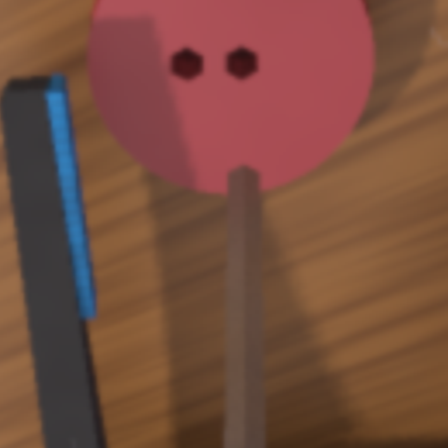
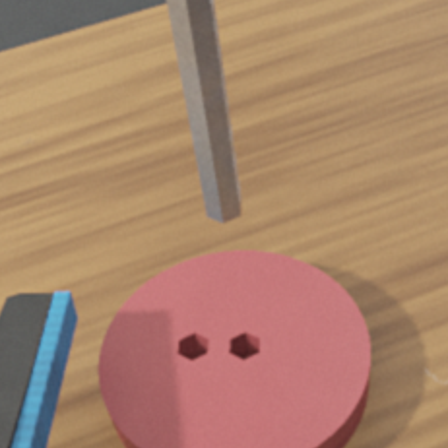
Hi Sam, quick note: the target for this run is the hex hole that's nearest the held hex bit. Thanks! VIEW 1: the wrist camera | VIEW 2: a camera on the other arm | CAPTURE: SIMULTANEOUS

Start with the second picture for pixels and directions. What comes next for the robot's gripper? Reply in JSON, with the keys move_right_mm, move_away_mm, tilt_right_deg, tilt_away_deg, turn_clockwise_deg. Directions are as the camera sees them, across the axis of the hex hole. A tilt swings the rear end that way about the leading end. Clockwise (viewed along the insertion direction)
{"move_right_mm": -0.1, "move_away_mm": -0.1, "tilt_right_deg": 0, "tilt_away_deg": 0, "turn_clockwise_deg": 0}
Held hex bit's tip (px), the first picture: (244, 179)
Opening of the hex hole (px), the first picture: (241, 63)
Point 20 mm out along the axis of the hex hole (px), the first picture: (242, 140)
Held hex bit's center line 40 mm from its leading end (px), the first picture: (244, 388)
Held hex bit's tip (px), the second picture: (224, 211)
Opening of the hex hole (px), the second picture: (244, 345)
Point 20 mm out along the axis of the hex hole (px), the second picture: (231, 259)
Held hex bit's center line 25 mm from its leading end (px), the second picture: (196, 36)
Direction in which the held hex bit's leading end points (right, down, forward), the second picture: [0.07, 0.59, 0.80]
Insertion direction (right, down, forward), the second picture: [0.06, 0.59, 0.81]
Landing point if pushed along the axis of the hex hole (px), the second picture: (245, 345)
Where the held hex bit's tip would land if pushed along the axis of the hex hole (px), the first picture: (242, 62)
